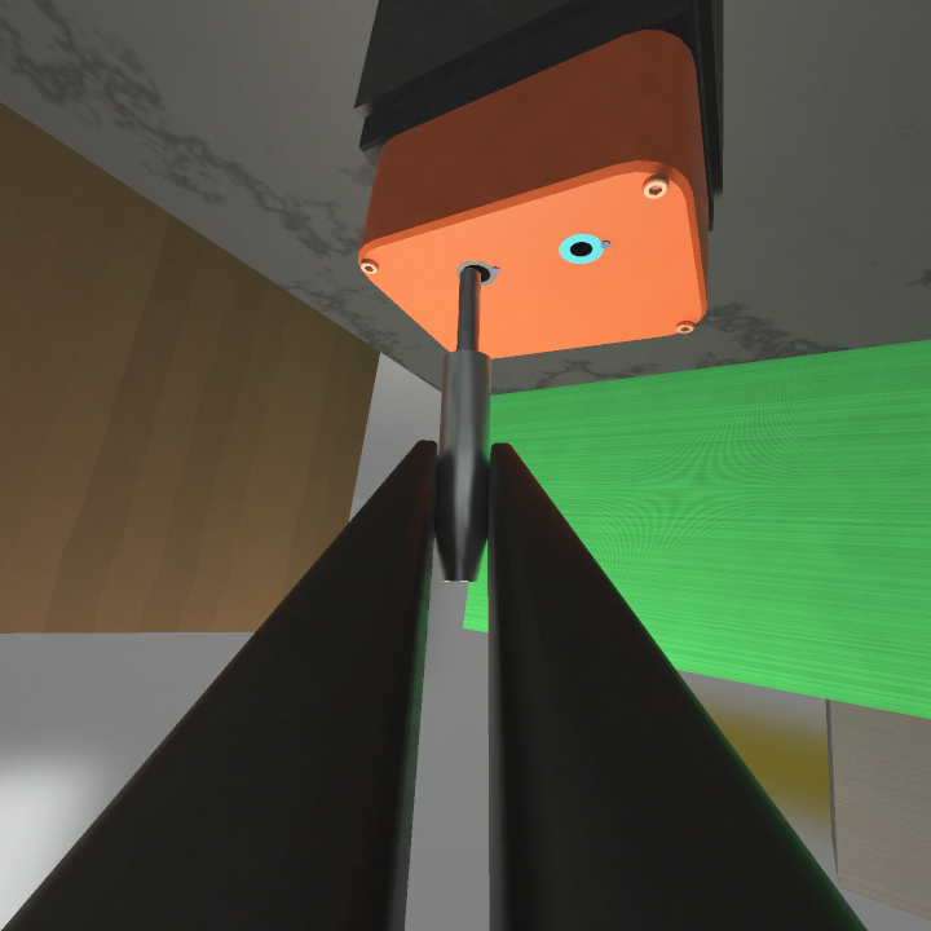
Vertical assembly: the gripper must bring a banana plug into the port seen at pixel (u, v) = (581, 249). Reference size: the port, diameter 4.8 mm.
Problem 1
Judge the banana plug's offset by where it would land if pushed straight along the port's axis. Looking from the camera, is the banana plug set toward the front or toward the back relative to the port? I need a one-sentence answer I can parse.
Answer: It is set toward the front.
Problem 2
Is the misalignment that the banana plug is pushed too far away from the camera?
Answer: No
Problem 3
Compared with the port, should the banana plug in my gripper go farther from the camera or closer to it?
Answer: It should go farther from the camera.
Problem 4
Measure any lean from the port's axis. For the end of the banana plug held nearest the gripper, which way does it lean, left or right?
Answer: right
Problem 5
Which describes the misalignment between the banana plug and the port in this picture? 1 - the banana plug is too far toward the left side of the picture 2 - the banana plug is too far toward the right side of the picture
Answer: 1
